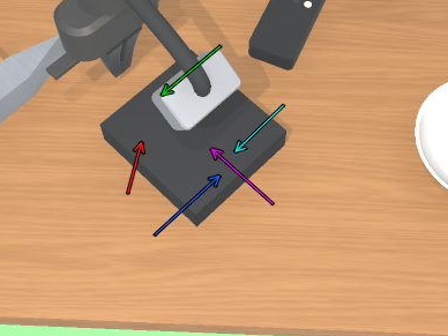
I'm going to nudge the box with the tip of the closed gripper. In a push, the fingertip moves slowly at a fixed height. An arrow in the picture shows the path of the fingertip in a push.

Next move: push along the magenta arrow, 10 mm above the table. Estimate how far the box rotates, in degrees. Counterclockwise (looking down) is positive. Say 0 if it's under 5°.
0
